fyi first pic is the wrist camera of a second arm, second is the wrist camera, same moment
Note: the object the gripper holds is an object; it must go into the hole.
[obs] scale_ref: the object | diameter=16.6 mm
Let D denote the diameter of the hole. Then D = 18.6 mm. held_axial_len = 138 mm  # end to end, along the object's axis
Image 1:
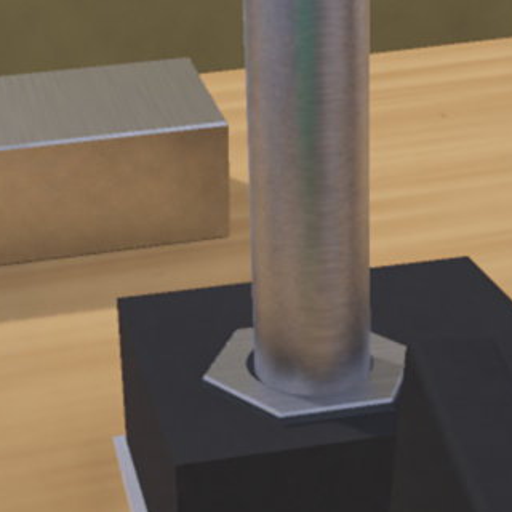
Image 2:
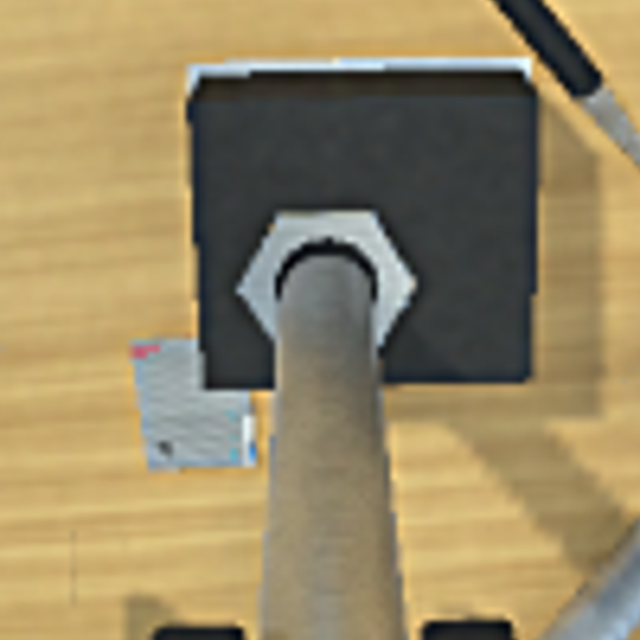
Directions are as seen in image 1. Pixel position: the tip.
(312, 367)
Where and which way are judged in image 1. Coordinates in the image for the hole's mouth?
(309, 361)
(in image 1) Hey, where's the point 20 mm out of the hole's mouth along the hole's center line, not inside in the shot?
(307, 234)
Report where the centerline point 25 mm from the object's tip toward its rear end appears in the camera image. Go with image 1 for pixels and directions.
(309, 205)
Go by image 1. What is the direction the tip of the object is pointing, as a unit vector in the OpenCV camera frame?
[0.04, 0.94, 0.33]
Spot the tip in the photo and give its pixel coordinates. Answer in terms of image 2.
(326, 299)
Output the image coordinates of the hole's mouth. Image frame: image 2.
(327, 287)
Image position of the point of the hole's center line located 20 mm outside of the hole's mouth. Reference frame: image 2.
(327, 327)
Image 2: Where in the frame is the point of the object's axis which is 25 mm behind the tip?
(327, 350)
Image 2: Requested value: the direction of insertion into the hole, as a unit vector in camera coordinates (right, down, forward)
[-0.08, -0.43, 0.90]
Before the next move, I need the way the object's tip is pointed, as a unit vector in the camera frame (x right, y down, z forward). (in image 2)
[-0.08, -0.43, 0.90]
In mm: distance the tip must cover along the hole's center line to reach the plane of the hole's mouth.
0.2 mm
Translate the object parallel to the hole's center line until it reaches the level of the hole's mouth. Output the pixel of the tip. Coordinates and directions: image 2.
(326, 298)
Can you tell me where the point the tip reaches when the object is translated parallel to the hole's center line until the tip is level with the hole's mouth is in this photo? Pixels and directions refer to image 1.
(312, 368)
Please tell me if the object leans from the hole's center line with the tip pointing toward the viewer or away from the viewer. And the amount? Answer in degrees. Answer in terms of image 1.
0 degrees
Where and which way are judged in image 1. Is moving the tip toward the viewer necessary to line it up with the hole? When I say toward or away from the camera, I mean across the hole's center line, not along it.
no
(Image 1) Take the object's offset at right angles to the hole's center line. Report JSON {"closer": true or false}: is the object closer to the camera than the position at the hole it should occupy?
{"closer": true}
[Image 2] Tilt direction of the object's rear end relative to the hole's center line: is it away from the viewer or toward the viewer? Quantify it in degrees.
0 degrees
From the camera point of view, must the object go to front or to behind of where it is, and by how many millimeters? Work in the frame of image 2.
To front, 2.1 mm
